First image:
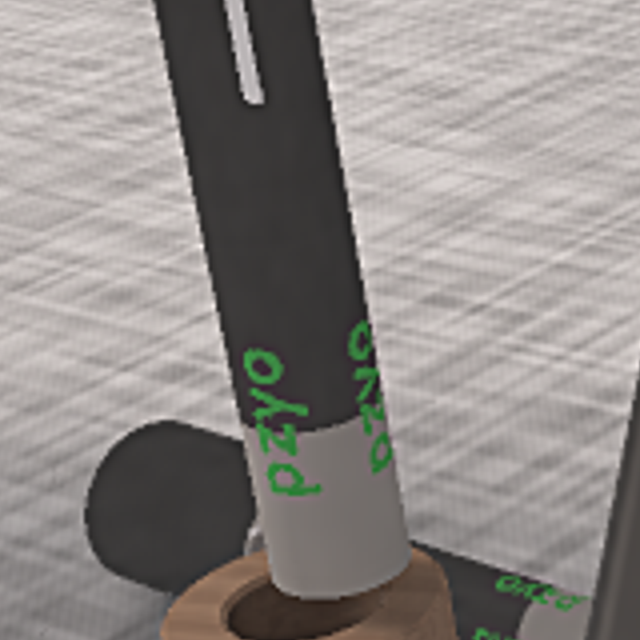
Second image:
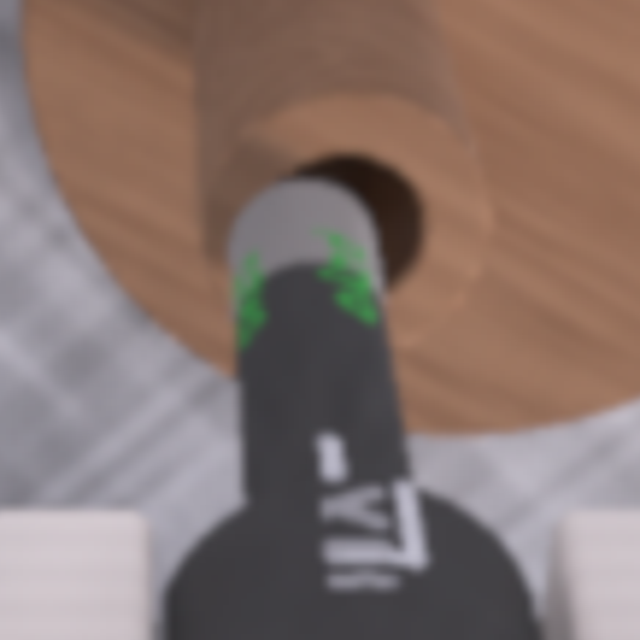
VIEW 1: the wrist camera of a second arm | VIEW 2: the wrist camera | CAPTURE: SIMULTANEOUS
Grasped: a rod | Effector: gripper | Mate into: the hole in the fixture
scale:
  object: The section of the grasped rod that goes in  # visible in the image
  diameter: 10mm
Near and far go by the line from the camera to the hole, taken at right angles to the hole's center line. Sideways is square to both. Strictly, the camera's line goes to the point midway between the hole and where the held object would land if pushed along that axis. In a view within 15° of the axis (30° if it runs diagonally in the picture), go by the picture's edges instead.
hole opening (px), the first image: (304, 601)
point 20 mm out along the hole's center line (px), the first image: (255, 353)
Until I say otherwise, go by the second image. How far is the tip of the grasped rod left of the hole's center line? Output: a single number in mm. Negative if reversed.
3
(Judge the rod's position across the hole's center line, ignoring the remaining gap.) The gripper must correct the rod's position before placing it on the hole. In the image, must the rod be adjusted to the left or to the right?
To the right
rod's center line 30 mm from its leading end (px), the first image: (268, 182)
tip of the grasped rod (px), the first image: (341, 563)
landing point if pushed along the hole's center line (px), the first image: (347, 591)
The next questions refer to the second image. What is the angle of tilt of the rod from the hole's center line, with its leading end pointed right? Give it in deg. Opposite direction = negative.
0
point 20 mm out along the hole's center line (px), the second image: (362, 359)
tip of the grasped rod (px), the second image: (301, 248)
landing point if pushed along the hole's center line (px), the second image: (300, 233)
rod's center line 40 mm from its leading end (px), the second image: (333, 537)
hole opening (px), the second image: (344, 230)
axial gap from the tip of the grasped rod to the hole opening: 2 mm
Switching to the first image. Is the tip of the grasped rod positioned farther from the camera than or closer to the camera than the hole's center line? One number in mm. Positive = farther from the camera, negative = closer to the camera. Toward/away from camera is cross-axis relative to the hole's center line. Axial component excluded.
0
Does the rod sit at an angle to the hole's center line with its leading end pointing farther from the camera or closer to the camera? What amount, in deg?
farther, 1°
